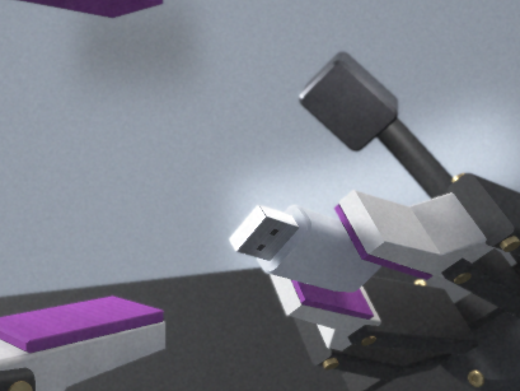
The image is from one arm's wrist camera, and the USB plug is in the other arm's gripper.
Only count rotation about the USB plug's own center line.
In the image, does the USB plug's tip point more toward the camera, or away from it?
toward

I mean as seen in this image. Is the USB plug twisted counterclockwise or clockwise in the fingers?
counterclockwise

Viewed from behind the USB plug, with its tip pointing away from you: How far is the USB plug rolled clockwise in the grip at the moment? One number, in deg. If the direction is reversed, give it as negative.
+9
